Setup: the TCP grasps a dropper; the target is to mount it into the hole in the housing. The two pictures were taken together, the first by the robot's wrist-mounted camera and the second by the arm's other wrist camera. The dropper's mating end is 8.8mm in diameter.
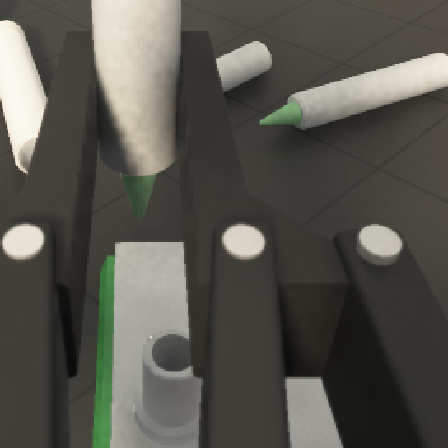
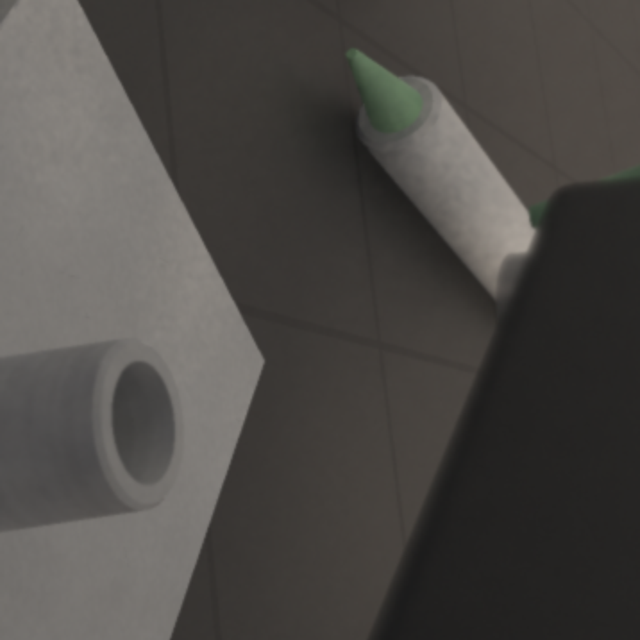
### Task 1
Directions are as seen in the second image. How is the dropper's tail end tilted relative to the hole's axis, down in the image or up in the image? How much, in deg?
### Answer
Down, 1.1 degrees
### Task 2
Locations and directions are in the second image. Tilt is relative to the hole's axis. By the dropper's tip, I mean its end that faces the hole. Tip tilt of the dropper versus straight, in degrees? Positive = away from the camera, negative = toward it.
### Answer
+2.2°
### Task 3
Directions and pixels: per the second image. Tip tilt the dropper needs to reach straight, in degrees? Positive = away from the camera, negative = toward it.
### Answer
-2.2°
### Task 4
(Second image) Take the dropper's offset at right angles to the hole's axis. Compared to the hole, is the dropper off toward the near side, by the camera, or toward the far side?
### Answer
Toward the far side, 2 mm.
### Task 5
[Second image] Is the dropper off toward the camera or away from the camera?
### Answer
away from the camera
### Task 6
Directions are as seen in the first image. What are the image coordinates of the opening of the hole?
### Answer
(173,352)
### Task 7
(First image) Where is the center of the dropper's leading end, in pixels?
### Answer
(139,215)
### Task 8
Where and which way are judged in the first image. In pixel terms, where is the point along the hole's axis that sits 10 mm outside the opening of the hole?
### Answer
(174,319)
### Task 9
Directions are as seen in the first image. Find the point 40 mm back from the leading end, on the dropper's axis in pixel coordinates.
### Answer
(136,35)
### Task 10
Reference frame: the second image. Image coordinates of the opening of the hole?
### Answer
(144,422)
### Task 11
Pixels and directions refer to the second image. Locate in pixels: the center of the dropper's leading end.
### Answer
(532,217)
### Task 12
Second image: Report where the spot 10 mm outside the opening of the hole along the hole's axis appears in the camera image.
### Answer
(277,402)
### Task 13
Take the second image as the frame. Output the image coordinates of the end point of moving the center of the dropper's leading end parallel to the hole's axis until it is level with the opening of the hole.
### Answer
(140,276)
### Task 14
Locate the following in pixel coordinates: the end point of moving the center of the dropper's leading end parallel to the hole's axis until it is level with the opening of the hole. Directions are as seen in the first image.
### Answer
(139,319)
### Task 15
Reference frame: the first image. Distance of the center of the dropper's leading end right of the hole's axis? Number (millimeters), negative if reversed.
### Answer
-7
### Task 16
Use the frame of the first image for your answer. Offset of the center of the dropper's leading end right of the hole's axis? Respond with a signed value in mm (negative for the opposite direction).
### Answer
-7
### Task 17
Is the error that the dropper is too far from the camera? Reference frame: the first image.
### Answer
Yes
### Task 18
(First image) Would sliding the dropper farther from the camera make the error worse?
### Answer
Yes
